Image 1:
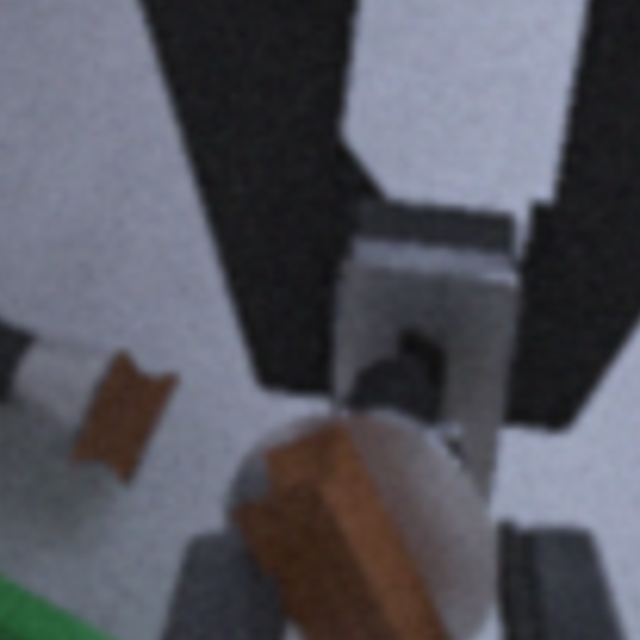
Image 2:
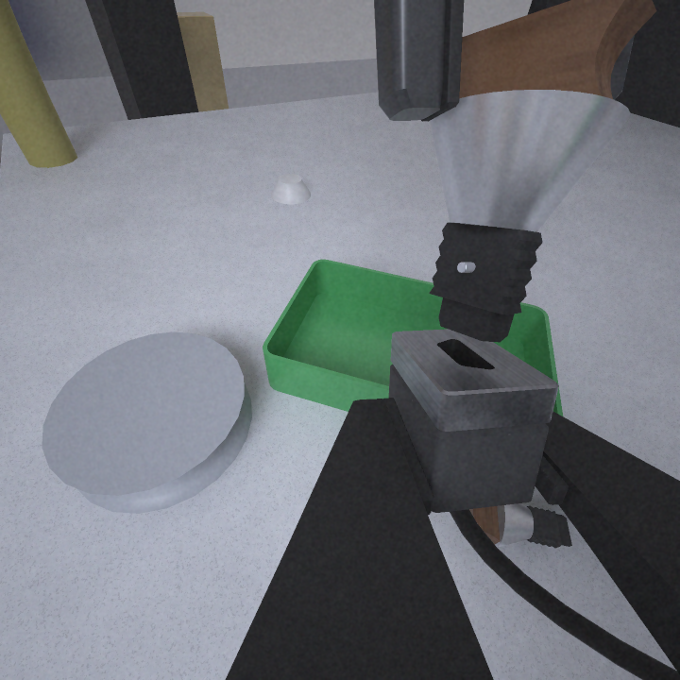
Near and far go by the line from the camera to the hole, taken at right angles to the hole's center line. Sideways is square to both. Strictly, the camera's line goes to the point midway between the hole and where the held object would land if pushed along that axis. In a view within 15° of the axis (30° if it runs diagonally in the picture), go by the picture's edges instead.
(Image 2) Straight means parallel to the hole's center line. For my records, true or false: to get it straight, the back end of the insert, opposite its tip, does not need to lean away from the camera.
True

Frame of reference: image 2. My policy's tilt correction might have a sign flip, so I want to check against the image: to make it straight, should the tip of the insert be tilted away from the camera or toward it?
The tip should be tilted away from the camera.

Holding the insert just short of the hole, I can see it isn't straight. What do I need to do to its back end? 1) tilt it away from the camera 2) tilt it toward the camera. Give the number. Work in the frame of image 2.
2

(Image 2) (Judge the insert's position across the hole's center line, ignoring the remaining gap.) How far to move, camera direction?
0.9 mm away from the camera.

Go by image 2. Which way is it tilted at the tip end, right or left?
left
